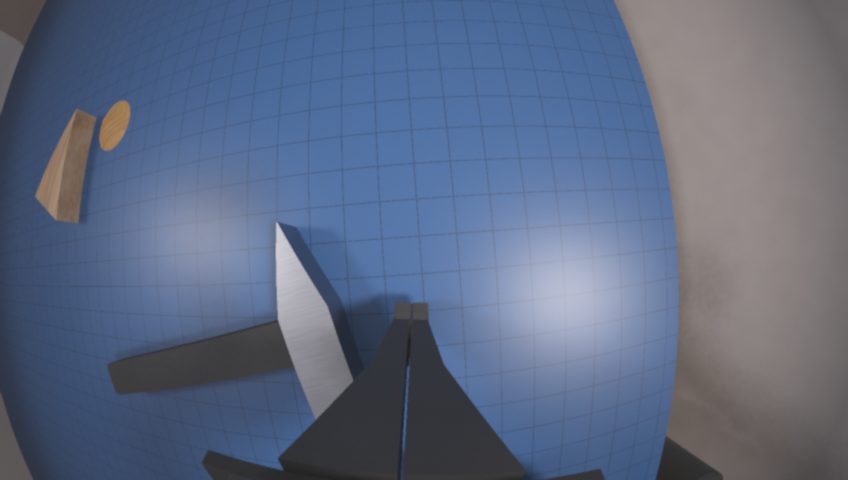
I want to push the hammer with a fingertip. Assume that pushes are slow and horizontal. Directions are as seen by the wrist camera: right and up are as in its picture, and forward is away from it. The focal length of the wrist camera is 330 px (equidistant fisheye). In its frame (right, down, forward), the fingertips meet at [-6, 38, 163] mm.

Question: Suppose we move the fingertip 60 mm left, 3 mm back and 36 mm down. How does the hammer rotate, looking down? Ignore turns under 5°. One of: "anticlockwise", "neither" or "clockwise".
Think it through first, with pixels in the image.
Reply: The push goes from [411, 315] to [302, 377].
In the image, it goes mostly left.
The center of mass is at [305, 343].
The push's line passes below the center of mass.
Pushing left, below the center of mass, turns it clockwise.
Answer: clockwise

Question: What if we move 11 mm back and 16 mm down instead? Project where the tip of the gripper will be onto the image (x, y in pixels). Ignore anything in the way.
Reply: [411, 353]

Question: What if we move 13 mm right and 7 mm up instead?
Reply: [437, 303]

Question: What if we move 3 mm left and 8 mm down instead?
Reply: [406, 330]
